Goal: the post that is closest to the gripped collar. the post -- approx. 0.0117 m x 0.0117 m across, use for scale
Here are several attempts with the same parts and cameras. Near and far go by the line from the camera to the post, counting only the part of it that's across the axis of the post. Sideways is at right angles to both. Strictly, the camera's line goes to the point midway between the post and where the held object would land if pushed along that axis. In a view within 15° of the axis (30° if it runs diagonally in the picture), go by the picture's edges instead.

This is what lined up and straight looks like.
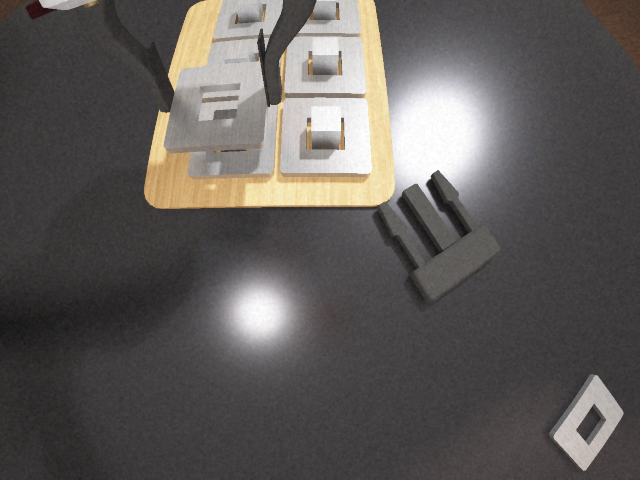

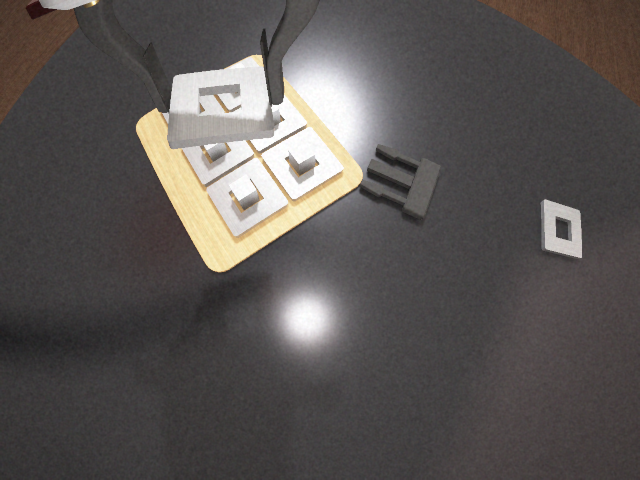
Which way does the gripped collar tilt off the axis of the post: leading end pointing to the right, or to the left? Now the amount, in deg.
Left, 10 deg
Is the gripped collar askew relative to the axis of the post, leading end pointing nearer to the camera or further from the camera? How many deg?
Nearer, 7 deg

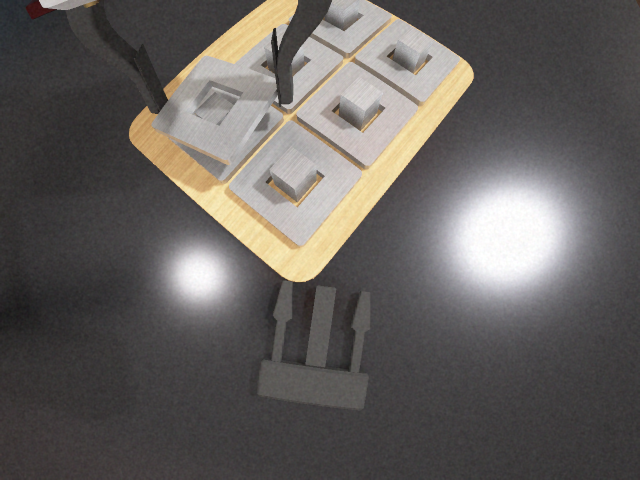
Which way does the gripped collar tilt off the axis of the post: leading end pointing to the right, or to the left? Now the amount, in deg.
Left, 1 deg
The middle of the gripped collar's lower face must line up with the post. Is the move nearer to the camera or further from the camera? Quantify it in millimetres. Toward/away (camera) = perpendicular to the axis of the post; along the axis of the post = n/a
Further, 1 mm
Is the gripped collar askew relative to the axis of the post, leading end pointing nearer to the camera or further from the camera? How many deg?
Nearer, 2 deg
